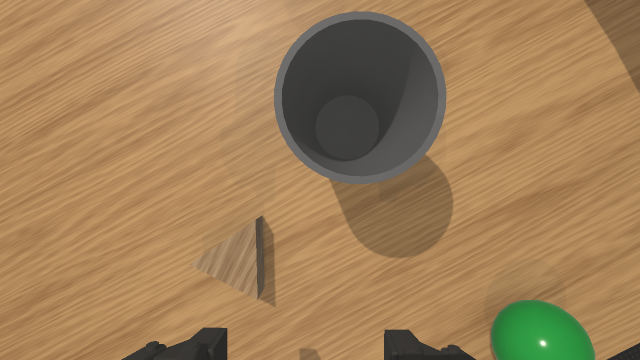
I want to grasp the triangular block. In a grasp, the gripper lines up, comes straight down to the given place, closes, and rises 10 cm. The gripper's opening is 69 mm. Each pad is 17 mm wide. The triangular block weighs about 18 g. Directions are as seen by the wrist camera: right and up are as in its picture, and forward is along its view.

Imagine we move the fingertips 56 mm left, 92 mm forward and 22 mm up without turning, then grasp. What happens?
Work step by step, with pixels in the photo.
Open fingertips: [186, 251] and [281, 252]
Their height above the table: 7 mm
Way in: clear.
The fingers overlap it by 17 mm from their tips.
Width at the pads: 45 mm
Once gripped, the pads press on it head-on.
Weight: about 18 g
Center of mass: [238, 256], 7 mm horizontally from the middle of where it's gripped
The pads can hold that.
Answer: It's held firmly, and lifts cleanly.
